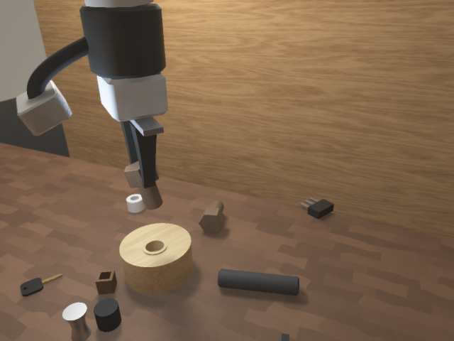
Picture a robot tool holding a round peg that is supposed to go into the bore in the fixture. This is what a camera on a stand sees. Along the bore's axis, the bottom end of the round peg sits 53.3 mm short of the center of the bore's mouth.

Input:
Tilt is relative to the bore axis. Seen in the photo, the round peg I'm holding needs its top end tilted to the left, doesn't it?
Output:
No
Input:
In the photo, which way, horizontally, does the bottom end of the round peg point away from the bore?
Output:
Right
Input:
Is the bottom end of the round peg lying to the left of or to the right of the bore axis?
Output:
Right
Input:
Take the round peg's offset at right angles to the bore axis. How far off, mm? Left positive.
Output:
-6.3 mm
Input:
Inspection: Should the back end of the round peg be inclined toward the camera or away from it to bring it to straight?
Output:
The back end should be inclined 9° toward the camera.
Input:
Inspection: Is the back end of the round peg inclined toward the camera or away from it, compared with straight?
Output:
The back end is inclined 9° away from the camera.
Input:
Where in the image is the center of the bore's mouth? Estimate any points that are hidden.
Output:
[154, 246]
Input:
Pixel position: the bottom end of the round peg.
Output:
[155, 206]
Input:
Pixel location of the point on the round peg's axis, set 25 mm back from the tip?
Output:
[147, 186]
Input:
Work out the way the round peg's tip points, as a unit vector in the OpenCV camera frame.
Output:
[0.27, 0.90, 0.33]
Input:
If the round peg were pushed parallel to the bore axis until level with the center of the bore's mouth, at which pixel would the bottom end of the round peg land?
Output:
[160, 244]
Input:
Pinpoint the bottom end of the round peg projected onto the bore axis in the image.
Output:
[149, 207]
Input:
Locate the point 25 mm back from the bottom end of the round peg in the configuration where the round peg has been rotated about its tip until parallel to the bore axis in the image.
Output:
[152, 187]
